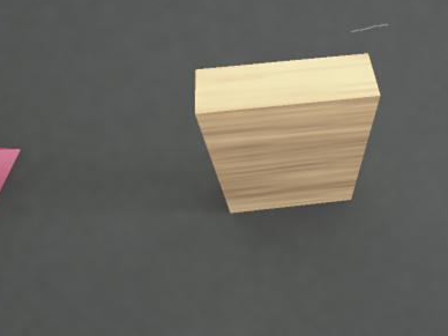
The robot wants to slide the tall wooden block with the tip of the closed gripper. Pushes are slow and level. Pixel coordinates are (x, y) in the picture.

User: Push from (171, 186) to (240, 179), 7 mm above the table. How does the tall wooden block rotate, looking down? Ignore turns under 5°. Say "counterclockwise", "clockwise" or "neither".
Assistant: neither
